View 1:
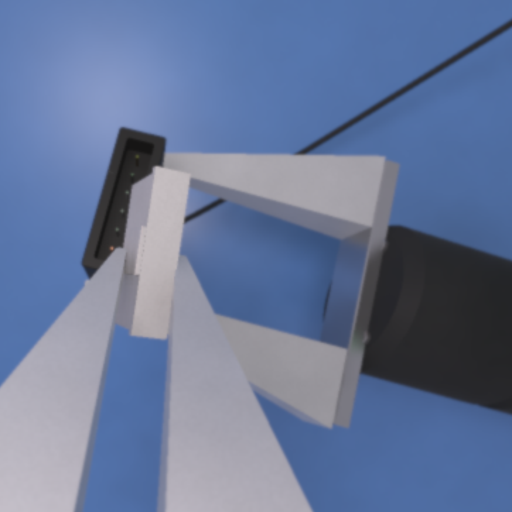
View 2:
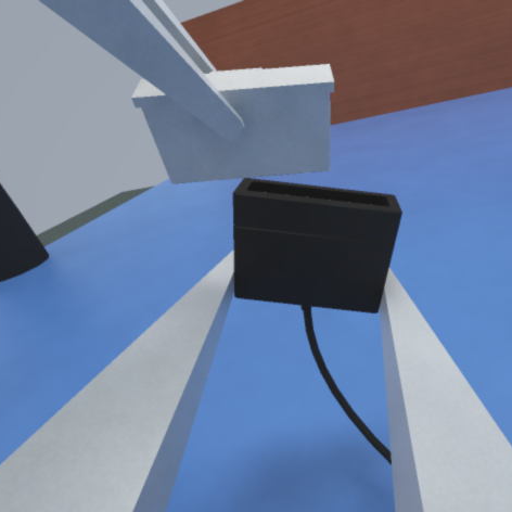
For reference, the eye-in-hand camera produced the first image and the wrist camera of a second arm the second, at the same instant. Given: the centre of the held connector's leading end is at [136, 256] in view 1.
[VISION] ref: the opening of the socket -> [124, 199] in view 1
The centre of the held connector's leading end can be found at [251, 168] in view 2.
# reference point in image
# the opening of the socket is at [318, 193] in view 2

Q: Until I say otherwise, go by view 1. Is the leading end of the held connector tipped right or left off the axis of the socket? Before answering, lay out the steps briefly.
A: Leading end at [136, 256]
20 mm back along its center line: [160, 254]
If it were straight, that would be at [136, 236]
The difference has a component of 22.8 px right
At about 4.17 px/mm, that's 22.8 / 4.17 = 5.5 mm
Its tail end leans asin(5.5 / 20) = 16° that way, so its leading end points left
Answer: left
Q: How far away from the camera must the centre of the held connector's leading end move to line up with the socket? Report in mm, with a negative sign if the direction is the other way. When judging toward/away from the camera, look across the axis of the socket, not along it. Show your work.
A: View 1: leading end at [136, 256], socket at [124, 199]
View 2: leading end at [251, 168], socket at [318, 193]
Let g be the gap along the axis, d the offset away from view 1's camera, and s the offset to the right in view 1
s ≈ 2.8 mm
In view 1 it looks -15.6 mm out along the axis: 0.34 g + 0.94 d - 0.03 s = -15.6
In view 2 it looks 4.2 mm out along the axis: 0.95 g + 0.09 d - 0.29 s = 4.2
Solving: g = 7.1 mm, d = -19.1 mm
Answer: 19.1
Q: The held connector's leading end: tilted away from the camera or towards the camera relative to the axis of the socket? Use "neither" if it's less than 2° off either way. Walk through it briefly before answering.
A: Leading end at [136, 256]
20 mm back along its center line: [160, 254]
If it were straight, that would be at [136, 236]
The difference has a component of 17.4 px towards the camera
At about 4.05 px/mm, that's 17.4 / 4.05 = 4.3 mm
Its tail end leans asin(4.3 / 20) = 12° that way, so its leading end points away from the camera
Answer: away
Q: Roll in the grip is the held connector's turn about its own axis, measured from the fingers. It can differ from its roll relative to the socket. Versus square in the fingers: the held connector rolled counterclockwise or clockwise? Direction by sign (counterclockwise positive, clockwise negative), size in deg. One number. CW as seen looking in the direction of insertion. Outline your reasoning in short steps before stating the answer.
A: Across its leading end, its midline runs from [126, 324] to [146, 186]
Square in the fingers, that would run from [128, 324] to [145, 186]
So it's rolled about 2° clockwise
Answer: -2
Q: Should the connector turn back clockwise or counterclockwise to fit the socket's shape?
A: clockwise
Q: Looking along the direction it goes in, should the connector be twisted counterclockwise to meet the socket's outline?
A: No.
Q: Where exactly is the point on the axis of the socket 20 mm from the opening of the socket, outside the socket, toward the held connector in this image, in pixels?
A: [122, 172]
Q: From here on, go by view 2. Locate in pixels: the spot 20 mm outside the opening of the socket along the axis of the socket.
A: [327, 115]
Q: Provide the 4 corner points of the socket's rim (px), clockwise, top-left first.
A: [252, 181], [386, 196], [390, 206], [246, 190]
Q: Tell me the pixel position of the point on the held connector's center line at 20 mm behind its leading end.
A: [234, 83]
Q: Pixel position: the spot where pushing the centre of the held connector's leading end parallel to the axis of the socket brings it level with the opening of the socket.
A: [251, 195]
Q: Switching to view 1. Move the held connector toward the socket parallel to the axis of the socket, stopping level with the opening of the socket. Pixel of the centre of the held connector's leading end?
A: [136, 261]
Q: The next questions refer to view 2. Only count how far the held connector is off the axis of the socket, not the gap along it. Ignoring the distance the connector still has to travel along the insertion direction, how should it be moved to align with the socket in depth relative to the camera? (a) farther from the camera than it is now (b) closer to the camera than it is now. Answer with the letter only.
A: a
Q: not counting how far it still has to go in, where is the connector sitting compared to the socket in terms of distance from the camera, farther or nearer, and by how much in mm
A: nearer, 6.7 mm
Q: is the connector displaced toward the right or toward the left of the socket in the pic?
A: toward the left
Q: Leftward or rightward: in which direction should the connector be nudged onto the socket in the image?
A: Rightward
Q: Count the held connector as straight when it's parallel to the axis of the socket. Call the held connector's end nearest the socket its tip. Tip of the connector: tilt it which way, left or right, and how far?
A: 9° to the left
